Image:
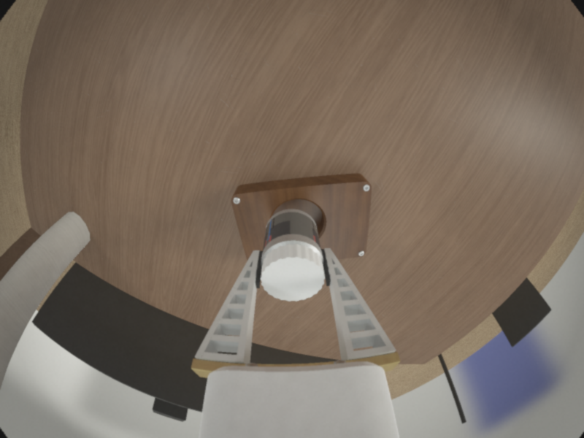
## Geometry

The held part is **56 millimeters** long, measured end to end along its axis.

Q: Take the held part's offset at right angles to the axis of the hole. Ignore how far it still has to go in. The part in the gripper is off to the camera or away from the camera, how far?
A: To the camera, 8.2 mm.

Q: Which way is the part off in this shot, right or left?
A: It's off to the left.

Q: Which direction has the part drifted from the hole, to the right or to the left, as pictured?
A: It has drifted to the left.
